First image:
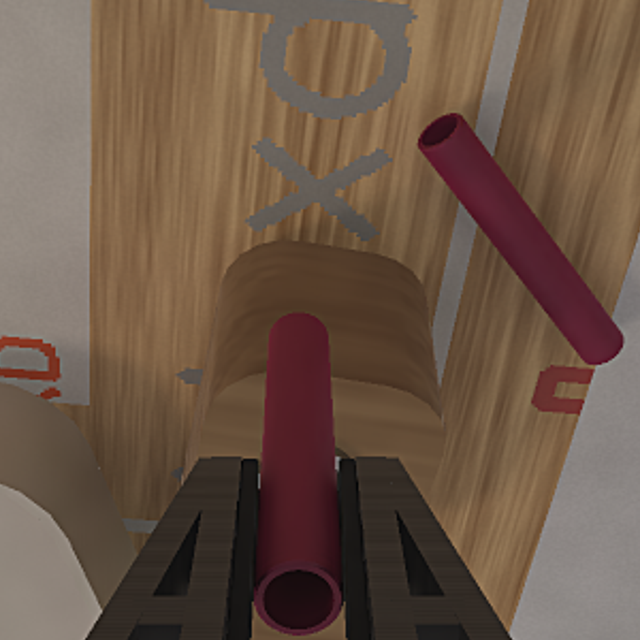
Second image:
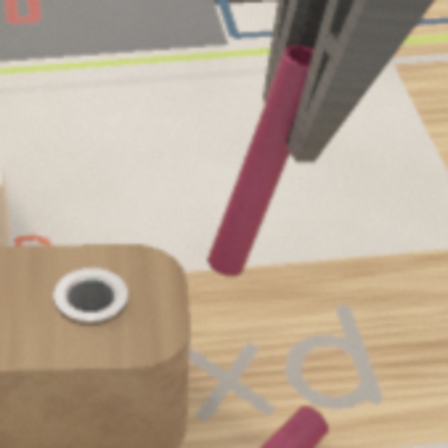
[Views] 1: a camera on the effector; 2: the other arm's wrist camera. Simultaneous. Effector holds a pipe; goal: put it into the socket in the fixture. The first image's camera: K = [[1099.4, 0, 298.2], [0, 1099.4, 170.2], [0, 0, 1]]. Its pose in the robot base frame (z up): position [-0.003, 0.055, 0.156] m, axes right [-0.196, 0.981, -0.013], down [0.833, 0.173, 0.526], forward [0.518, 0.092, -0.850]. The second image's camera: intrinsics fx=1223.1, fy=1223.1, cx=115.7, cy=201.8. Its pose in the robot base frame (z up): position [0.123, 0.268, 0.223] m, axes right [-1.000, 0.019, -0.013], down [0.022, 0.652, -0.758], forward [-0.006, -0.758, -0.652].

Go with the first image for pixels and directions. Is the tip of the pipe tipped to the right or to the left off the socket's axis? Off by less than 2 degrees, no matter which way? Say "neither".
neither
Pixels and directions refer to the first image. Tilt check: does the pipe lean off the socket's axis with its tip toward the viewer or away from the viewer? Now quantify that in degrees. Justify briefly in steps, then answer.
If it were straight, the pipe would be seen about 40° from end-on
It's seen about 26° from end-on
Its back end leans 40 - 26 = 14° toward the viewer, so its tip points away from the viewer
So: Away, 14 degrees
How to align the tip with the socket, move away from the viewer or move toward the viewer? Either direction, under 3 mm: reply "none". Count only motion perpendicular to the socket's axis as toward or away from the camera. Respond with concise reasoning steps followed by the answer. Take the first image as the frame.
The first image: tip at (298, 339), socket at (307, 485)
The second image: tip at (225, 263), socket at (90, 293)
Let g be the gap along the axis, d the offset away from the first image's camera, and s the offset to the right in the first image
s ≈ -1.6 mm
In the first image it looks -19.7 mm out along the axis: 0.74 g + 0.67 d = -19.7
In the second image it looks 29.9 mm across the axis (right is positive): -0.99 d + 0.17 s = 29.9
Solving: g = 1.0 mm, d = -30.5 mm
So: Away
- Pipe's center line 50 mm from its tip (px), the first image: (298, 569)
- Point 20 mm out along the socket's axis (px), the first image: (306, 594)
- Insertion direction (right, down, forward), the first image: [0.01, -0.53, 0.85]
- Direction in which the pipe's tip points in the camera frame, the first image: [0.00, -0.30, 0.95]
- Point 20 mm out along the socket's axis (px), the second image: (88, 224)
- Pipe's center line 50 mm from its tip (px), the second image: (297, 76)
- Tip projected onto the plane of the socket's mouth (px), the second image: (225, 267)
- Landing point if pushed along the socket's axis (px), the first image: (298, 334)
